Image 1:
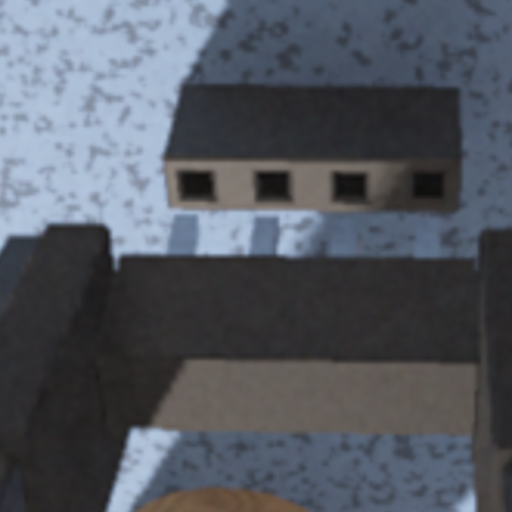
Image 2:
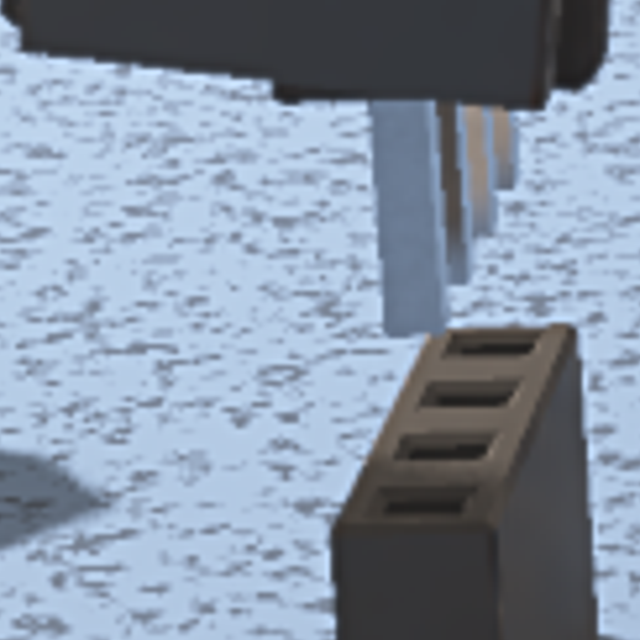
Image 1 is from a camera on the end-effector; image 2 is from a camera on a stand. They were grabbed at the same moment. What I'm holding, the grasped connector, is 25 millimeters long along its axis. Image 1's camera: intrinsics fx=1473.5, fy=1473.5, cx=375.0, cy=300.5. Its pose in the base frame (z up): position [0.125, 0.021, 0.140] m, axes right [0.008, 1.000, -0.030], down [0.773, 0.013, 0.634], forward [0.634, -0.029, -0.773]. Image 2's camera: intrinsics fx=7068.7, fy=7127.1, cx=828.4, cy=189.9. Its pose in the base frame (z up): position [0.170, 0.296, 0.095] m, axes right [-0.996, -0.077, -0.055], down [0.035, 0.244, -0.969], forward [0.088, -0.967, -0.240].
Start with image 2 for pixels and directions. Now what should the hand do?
It's lined up and straight, so guide it straight in.
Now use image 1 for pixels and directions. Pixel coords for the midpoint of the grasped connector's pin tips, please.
(307, 225)
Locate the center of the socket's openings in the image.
(312, 186)
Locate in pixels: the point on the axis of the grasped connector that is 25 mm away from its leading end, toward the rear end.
(287, 396)
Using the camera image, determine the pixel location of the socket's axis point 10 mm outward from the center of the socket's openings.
(306, 245)
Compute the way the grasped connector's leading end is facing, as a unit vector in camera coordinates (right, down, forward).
[0.03, -0.63, 0.77]
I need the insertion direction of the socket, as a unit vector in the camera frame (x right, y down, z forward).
[0.03, -0.63, 0.77]
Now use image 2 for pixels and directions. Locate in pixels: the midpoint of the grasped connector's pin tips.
(455, 253)
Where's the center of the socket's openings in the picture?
(459, 419)
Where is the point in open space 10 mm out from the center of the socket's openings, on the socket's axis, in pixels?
(442, 189)
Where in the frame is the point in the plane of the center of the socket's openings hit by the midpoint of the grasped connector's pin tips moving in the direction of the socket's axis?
(467, 418)
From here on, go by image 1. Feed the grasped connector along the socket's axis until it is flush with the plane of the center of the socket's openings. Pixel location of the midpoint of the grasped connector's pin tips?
(311, 184)
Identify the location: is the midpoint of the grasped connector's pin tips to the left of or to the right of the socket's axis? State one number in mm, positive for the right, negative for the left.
-0.1
